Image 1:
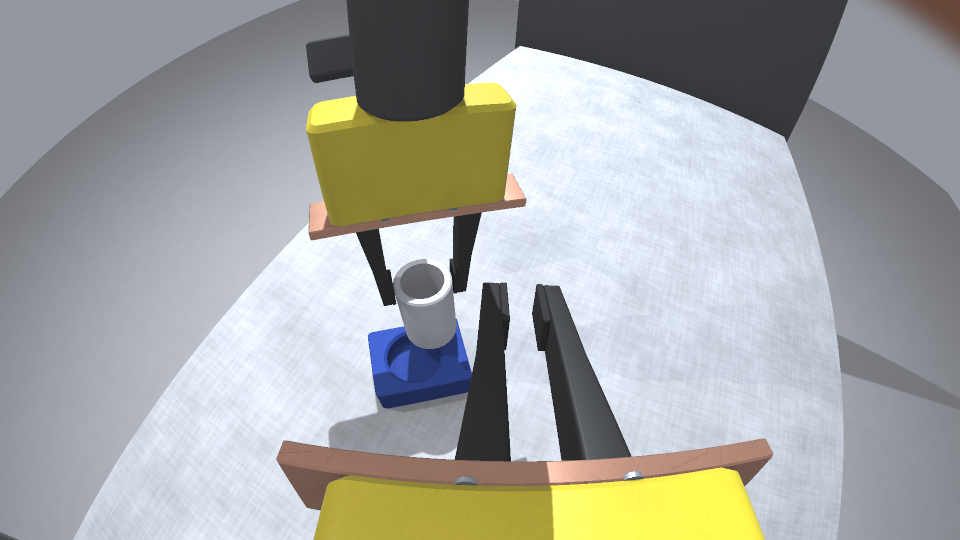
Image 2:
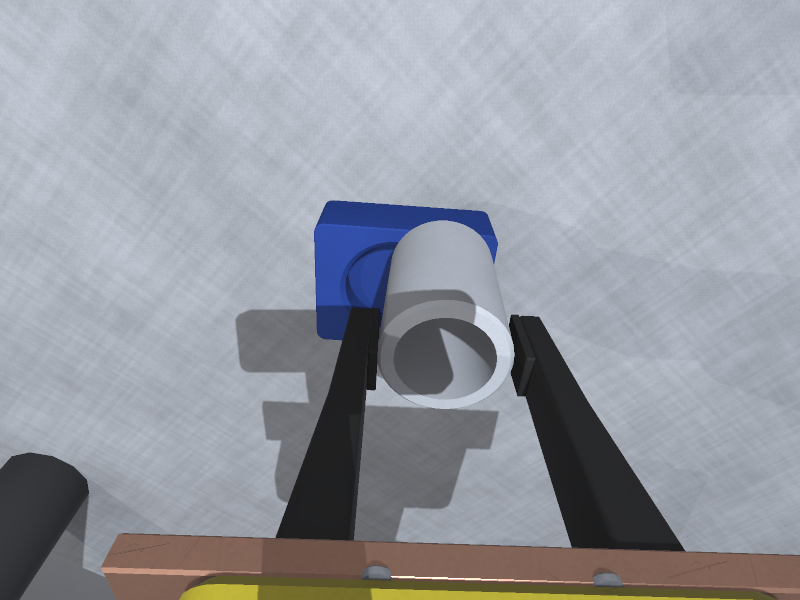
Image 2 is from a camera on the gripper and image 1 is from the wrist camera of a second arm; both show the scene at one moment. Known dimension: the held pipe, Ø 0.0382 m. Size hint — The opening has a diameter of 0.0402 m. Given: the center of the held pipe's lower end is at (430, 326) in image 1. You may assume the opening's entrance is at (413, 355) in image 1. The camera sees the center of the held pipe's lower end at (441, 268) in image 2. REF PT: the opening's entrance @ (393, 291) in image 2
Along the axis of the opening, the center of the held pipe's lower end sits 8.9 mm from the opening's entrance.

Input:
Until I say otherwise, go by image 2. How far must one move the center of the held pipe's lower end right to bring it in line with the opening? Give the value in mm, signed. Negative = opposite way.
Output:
-18.9
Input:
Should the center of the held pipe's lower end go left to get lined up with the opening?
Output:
Yes
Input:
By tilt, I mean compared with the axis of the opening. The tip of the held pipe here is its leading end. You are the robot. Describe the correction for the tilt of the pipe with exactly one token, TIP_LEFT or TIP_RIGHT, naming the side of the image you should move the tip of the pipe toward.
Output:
TIP_LEFT
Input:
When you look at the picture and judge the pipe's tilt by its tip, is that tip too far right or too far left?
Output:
The tip is too far right.
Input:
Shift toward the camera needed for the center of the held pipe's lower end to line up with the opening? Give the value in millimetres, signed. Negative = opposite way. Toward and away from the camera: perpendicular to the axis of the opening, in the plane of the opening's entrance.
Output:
-14.9
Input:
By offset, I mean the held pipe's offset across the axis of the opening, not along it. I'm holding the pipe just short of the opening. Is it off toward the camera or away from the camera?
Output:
It's off toward the camera.
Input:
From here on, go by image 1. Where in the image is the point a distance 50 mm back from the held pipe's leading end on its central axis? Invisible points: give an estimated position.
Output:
(423, 286)
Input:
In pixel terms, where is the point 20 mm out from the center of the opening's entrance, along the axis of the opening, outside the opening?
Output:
(410, 342)
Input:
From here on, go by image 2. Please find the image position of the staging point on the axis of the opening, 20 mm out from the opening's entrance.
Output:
(392, 318)
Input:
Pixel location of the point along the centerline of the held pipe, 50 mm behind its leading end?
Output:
(444, 347)
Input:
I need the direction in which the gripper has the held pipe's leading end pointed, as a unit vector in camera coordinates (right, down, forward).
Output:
[0.06, -0.51, 0.86]
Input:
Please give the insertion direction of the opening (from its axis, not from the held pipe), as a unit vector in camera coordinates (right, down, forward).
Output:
[0.02, -0.52, 0.85]
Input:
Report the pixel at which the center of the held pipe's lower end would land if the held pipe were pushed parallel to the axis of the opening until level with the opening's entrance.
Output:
(440, 257)
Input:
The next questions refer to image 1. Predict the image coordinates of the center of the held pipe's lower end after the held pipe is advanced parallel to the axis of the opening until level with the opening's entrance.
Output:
(431, 332)
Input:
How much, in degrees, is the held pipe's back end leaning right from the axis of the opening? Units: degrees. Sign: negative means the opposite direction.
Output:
-2
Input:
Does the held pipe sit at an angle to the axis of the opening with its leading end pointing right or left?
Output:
Right
